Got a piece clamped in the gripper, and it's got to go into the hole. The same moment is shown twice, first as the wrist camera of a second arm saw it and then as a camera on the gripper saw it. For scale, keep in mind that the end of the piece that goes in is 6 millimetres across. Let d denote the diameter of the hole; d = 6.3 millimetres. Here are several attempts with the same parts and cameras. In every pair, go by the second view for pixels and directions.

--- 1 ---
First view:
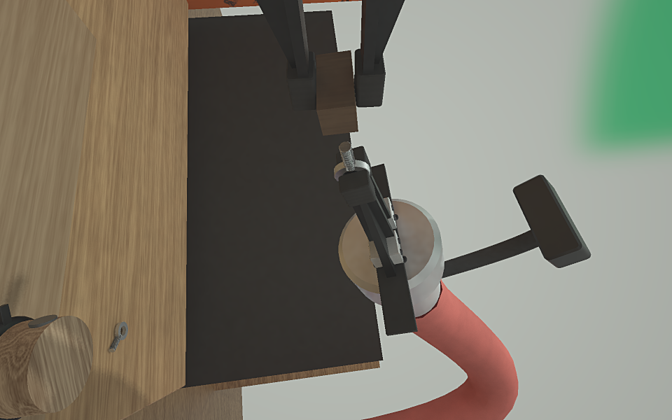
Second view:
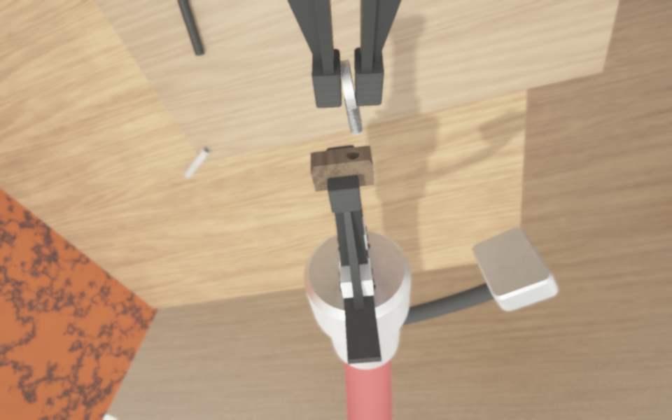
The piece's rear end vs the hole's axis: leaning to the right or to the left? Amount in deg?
4 degrees left
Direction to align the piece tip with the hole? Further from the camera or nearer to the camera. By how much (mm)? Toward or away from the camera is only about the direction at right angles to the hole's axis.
0 mm

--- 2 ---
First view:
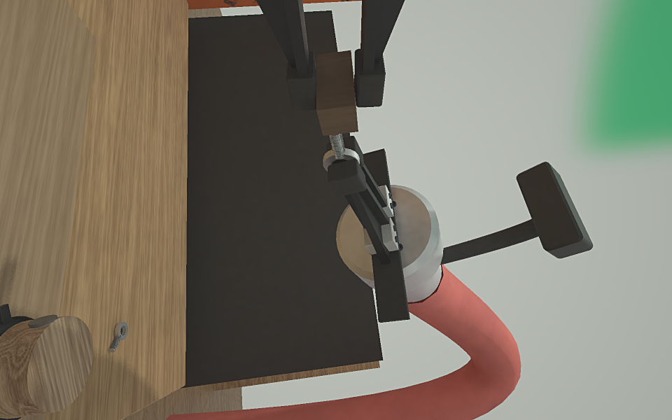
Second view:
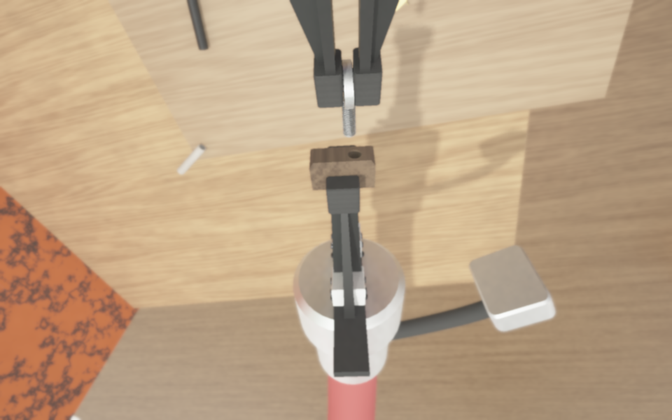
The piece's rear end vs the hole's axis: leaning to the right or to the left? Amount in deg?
0 degrees
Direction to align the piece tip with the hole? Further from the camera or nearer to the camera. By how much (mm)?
4 mm nearer
